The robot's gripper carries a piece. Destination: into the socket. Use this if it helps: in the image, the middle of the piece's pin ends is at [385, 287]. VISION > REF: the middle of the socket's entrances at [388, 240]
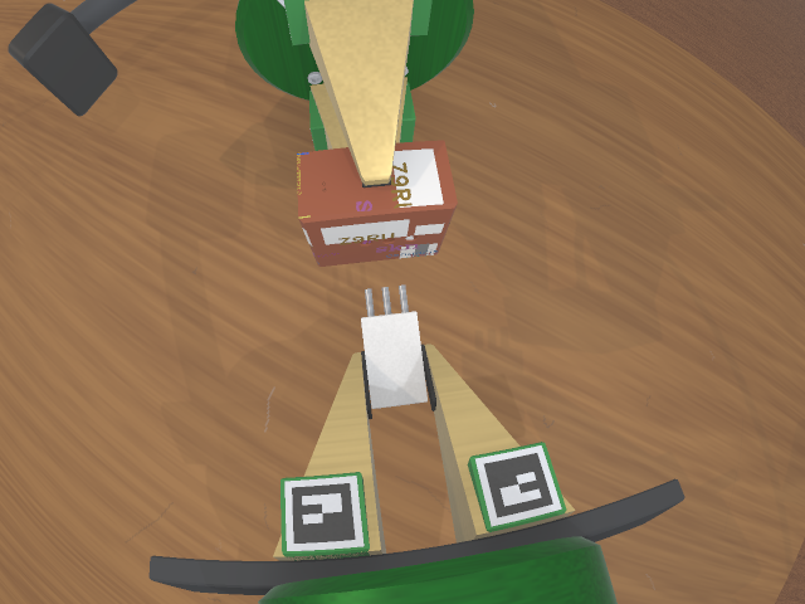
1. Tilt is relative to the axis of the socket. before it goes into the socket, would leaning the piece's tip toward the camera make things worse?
yes
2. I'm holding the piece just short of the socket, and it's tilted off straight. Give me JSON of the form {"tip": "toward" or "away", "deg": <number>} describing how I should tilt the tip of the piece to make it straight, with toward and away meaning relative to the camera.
{"tip": "away", "deg": 7.4}
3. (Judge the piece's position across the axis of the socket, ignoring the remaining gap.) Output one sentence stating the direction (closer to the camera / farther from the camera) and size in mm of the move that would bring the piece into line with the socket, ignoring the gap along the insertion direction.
Move it 33 mm closer to the camera.
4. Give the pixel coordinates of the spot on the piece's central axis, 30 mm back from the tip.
[397, 388]
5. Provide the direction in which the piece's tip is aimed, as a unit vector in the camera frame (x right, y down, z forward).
[-0.12, -0.99, 0.11]
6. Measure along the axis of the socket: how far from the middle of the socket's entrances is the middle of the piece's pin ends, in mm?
1 mm
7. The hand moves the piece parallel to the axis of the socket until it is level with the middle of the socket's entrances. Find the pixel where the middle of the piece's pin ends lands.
[384, 282]
